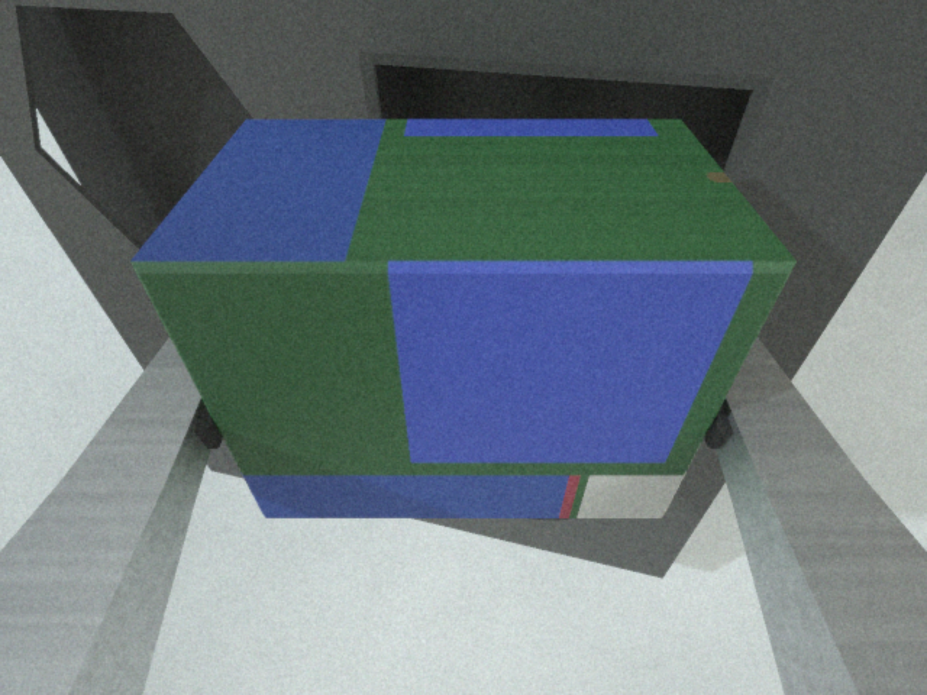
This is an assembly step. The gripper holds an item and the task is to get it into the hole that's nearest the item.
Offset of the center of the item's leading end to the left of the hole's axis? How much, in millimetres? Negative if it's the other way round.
9
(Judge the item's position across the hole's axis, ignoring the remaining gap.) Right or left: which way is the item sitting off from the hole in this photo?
left
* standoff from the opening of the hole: 19 mm
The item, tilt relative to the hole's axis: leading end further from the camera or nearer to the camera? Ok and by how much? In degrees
further, 5.6°
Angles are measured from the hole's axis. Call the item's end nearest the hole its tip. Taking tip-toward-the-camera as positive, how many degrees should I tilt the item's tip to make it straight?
5.6 degrees
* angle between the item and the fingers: 7.9°
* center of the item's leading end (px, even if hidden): [463, 255]
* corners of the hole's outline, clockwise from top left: [371, 65], [754, 92], [671, 322], [399, 281]
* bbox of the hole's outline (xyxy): [371, 65, 754, 322]
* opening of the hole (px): [537, 208]
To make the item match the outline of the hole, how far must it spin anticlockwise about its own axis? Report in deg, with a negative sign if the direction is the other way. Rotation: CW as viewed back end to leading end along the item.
0.7
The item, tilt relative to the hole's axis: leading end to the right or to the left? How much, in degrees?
left, 13.5°
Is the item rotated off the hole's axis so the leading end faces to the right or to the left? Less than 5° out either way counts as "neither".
left
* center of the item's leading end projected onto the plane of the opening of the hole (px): [487, 200]
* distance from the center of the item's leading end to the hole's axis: 10 mm
